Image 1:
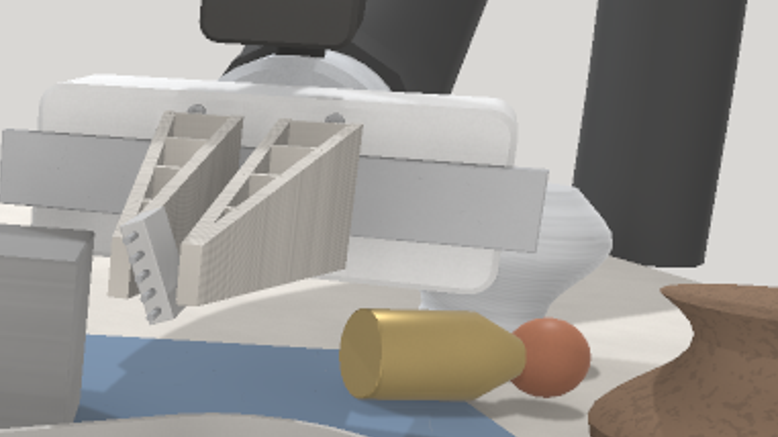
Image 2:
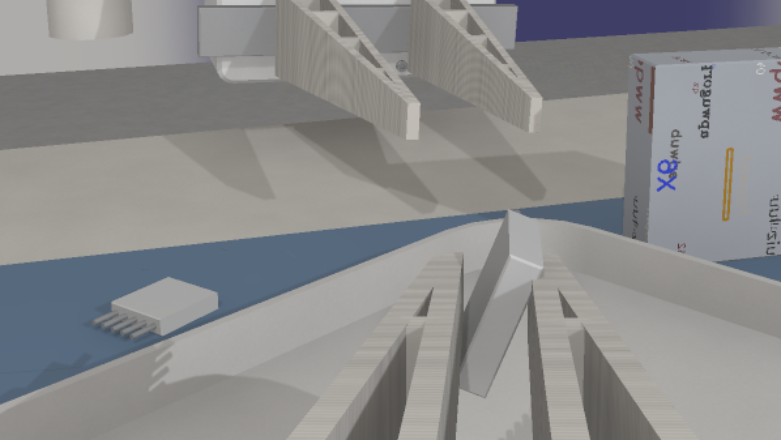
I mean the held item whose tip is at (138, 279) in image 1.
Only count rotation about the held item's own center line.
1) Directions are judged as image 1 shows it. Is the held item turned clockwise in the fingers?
No
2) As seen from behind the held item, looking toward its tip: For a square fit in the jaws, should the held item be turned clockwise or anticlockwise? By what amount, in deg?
22 degrees anticlockwise
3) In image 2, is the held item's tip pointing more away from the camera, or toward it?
Away
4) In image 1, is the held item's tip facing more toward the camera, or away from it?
Toward
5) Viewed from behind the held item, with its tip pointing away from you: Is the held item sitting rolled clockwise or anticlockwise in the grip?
Clockwise
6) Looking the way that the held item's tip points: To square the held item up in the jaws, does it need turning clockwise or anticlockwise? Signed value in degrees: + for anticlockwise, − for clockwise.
22
